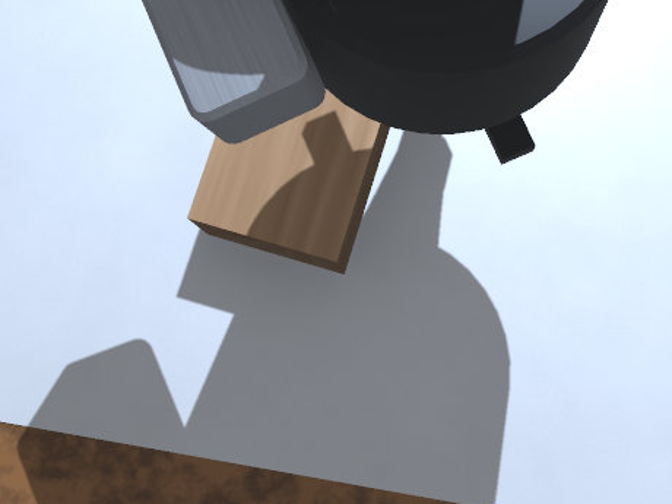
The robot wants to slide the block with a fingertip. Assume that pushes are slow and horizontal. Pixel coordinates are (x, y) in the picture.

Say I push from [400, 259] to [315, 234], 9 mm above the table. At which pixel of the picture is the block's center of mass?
[296, 164]

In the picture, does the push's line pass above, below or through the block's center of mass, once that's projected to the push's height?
Below it

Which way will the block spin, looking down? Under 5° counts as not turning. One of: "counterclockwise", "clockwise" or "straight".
clockwise
